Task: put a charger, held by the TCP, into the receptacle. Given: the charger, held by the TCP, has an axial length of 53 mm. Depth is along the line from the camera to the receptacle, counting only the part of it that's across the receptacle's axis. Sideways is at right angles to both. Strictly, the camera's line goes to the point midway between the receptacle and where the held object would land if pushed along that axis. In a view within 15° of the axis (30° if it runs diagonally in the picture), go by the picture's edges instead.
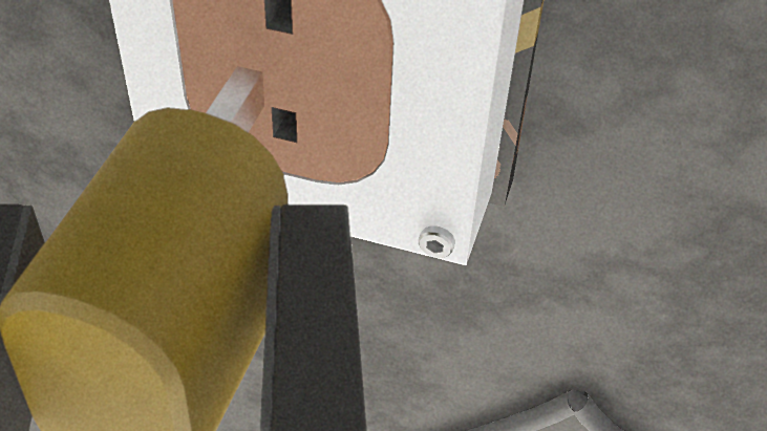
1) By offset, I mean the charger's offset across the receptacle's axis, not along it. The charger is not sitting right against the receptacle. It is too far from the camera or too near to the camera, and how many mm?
Too far from the camera, by 6.0 mm.
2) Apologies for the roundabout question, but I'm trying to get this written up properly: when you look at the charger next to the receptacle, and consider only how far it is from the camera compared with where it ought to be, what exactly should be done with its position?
Move it closer to the camera
